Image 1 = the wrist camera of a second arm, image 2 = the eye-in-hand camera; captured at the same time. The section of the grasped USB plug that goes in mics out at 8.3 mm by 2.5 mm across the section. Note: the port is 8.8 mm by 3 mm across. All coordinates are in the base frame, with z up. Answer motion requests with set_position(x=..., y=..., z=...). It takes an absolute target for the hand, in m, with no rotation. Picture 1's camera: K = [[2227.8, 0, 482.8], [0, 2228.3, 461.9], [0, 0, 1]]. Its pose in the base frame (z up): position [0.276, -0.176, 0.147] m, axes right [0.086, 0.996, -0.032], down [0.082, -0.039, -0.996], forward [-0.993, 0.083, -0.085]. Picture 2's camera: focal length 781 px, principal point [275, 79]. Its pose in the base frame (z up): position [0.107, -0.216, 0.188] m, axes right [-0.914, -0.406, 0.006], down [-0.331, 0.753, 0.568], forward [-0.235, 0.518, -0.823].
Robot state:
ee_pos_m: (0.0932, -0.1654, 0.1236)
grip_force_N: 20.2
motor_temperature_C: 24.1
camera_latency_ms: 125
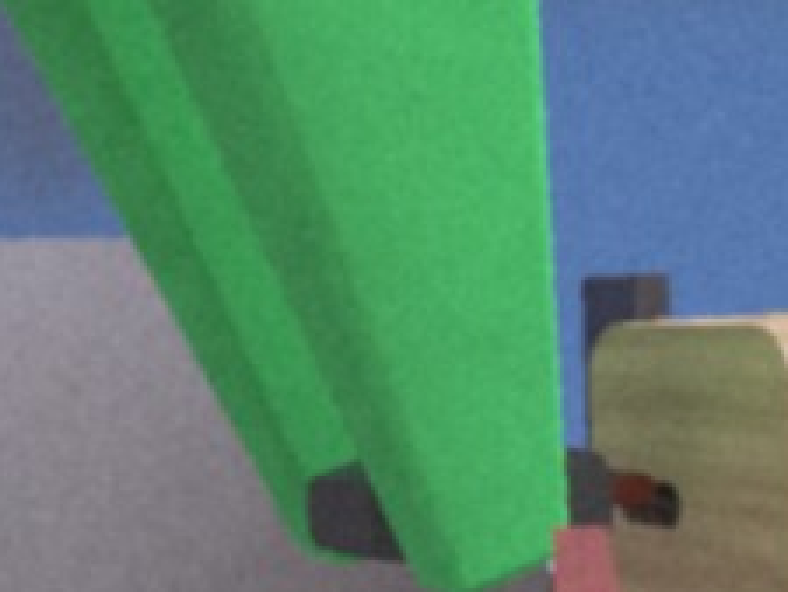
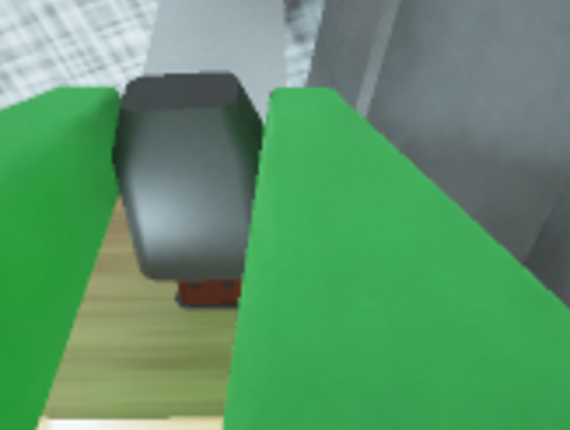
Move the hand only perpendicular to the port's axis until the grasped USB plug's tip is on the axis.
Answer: set_position(x=0.0933, y=-0.1654, z=0.1218)
